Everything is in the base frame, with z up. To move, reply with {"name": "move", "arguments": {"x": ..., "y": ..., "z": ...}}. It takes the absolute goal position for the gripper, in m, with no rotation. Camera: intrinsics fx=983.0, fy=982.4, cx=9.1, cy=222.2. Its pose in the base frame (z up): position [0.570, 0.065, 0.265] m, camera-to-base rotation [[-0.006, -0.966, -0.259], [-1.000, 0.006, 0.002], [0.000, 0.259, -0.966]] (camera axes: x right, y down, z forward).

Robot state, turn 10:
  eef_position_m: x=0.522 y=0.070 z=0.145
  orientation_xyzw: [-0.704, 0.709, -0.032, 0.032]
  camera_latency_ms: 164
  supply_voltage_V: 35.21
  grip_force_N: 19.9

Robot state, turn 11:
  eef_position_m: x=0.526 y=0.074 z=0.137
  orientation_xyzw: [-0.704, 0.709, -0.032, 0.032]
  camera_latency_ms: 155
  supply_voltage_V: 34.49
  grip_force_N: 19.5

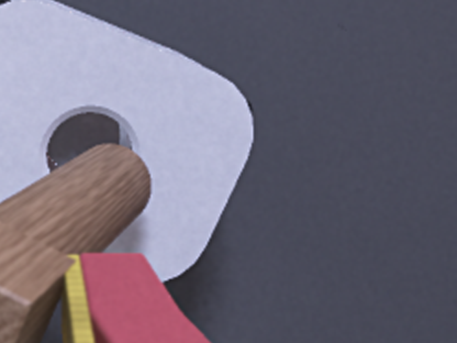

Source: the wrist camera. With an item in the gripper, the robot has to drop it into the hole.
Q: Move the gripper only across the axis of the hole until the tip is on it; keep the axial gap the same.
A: {"name": "move", "arguments": {"x": 0.530, "y": 0.078, "z": 0.137}}

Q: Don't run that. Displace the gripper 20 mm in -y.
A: {"name": "move", "arguments": {"x": 0.526, "y": 0.054, "z": 0.137}}

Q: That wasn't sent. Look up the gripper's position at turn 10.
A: x=0.522 y=0.070 z=0.145
